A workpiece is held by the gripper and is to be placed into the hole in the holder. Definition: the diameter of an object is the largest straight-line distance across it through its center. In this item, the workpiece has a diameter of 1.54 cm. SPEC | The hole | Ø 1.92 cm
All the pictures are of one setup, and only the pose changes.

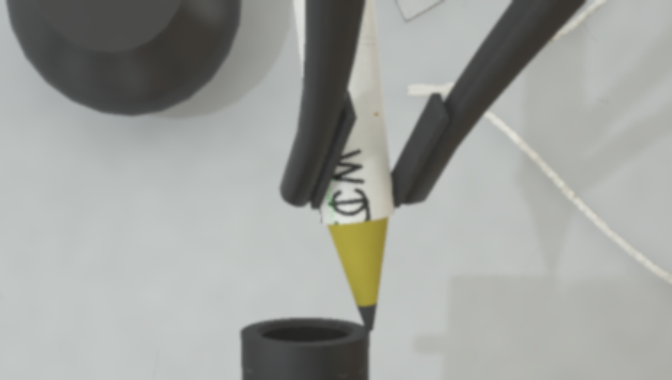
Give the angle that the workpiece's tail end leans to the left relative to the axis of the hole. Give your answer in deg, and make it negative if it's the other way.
7
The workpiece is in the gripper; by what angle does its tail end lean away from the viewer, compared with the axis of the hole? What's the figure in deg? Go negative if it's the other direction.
-2
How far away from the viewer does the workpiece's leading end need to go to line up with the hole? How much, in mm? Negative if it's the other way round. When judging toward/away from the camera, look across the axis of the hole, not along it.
0.7

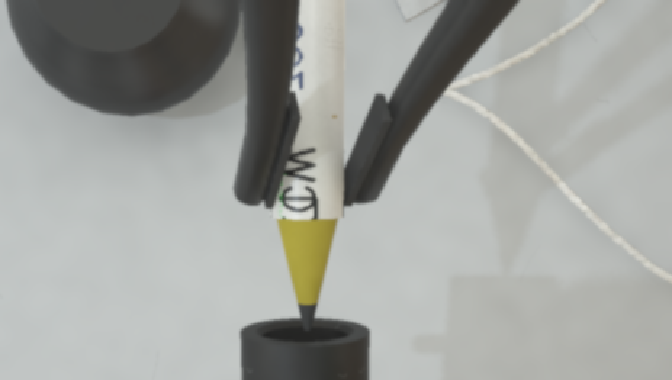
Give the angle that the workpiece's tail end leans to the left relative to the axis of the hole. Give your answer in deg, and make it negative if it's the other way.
0
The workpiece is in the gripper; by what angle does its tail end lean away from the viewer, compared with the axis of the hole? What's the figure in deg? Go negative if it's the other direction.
0
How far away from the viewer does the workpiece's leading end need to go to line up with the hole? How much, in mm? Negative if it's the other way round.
0.0

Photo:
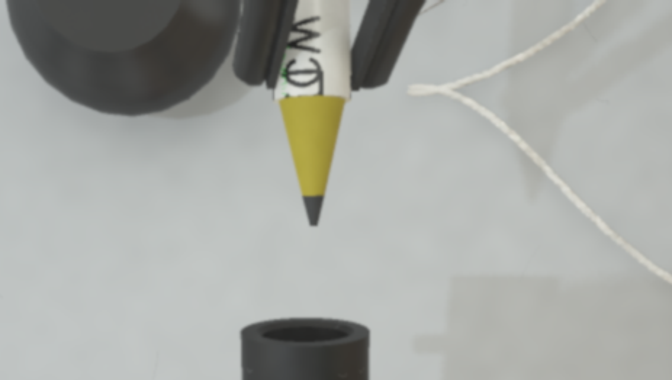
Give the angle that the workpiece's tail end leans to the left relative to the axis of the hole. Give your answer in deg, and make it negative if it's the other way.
1
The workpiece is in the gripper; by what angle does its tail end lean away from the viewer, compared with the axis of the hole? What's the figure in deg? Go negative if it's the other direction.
3
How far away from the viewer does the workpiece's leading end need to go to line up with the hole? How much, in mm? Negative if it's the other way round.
6.3

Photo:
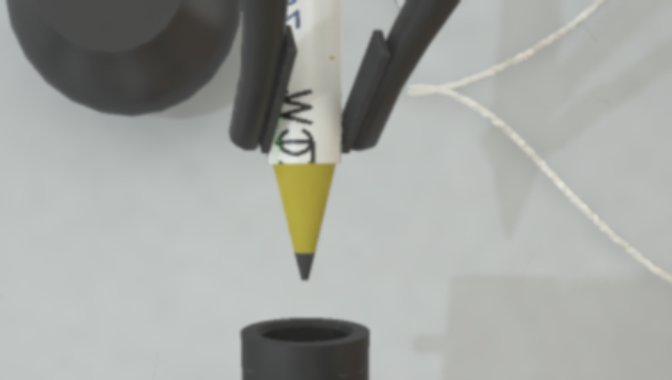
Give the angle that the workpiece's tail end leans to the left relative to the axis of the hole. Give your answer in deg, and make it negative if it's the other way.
0
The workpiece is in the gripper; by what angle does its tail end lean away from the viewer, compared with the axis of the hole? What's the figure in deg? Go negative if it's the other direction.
0
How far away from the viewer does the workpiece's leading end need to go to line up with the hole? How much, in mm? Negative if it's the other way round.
0.0
